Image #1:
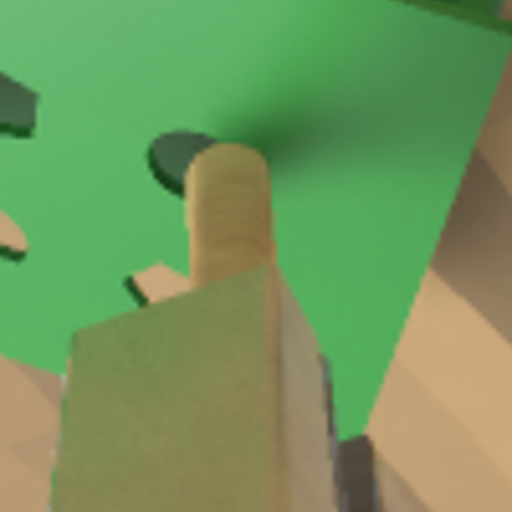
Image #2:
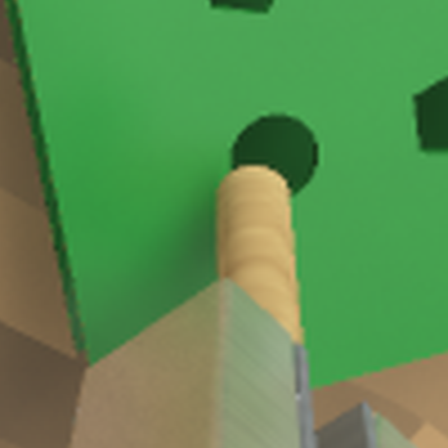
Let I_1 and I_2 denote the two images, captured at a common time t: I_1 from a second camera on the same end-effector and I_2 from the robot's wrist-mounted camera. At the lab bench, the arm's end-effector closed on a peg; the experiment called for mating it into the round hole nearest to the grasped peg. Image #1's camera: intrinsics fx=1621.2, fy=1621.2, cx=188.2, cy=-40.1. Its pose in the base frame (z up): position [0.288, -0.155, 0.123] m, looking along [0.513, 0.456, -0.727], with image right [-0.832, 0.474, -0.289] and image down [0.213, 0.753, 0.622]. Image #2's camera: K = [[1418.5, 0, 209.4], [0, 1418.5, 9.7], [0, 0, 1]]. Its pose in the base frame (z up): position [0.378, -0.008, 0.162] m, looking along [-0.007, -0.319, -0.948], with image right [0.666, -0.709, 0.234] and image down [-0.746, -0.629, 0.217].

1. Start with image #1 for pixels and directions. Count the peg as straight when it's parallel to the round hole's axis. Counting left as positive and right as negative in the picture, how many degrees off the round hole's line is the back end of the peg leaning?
-13.6°
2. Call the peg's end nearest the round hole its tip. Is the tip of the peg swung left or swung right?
It's swung left.
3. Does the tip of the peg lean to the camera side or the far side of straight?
It leans to the far side, by 15.7°.
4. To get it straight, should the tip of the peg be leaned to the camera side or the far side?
Lean it 15.7° to the camera side.
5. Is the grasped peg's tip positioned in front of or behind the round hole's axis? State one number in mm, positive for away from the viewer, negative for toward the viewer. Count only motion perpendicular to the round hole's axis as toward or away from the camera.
-2.7
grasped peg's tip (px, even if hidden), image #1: x=228, y=171
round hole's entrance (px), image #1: x=196, y=168
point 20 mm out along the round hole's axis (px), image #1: x=129, y=336
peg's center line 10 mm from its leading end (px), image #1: x=231, y=239
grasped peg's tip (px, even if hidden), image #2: x=252, y=190
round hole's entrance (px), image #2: x=274, y=158
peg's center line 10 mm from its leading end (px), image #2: x=255, y=250
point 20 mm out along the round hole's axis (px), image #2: x=334, y=226
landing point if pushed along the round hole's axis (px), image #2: x=249, y=186
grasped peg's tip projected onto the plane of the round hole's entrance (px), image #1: x=231, y=162
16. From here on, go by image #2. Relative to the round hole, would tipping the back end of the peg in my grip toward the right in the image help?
Yes
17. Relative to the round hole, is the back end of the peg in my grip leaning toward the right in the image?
No
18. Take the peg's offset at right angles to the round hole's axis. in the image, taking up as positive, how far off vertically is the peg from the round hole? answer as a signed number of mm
-2.9 mm
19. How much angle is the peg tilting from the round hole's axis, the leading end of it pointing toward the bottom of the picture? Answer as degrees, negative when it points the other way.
-16.1
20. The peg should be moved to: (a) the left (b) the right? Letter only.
b
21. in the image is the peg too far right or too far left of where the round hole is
too far left
